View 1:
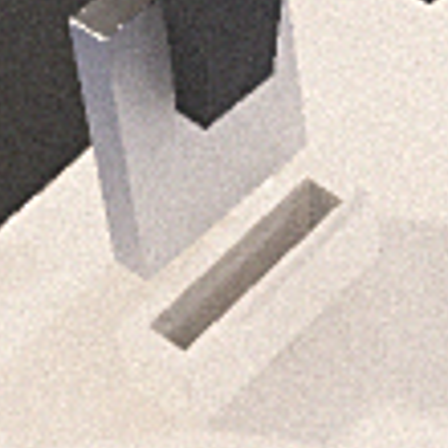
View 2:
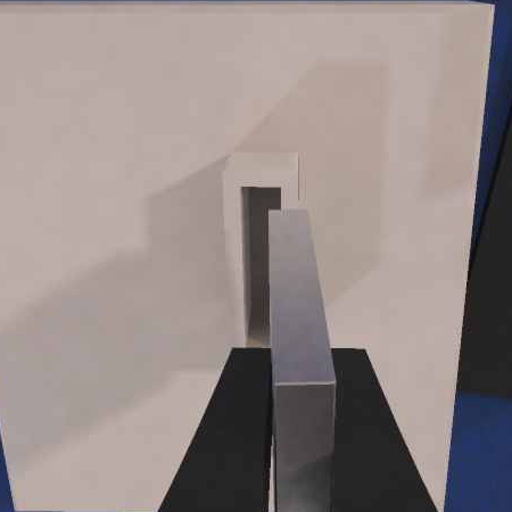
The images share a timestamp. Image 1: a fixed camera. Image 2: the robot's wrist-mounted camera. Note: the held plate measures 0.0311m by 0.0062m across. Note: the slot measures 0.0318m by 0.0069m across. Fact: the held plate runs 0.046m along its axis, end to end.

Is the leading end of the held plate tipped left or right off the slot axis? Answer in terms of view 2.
left

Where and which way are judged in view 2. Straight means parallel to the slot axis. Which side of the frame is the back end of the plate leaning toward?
Right

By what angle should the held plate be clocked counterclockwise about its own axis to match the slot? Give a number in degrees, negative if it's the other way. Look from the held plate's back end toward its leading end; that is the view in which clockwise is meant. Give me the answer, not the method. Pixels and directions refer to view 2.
0

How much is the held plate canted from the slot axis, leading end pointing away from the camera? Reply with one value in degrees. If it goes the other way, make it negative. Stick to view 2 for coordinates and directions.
-4
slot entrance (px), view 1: (246, 262)
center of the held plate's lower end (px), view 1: (212, 202)
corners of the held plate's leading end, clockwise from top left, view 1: (114, 261), (275, 125), (308, 145), (147, 282)
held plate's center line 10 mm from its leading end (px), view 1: (204, 152)
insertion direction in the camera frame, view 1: [0.00, 0.67, 0.74]
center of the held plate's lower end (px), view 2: (288, 295)
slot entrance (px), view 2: (262, 272)
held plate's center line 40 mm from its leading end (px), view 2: (300, 463)
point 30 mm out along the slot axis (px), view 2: (251, 356)
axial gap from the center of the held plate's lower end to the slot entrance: 9.6 mm
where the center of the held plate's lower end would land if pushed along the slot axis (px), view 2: (289, 273)
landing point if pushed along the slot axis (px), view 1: (221, 244)

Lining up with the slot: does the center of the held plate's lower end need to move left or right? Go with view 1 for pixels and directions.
right
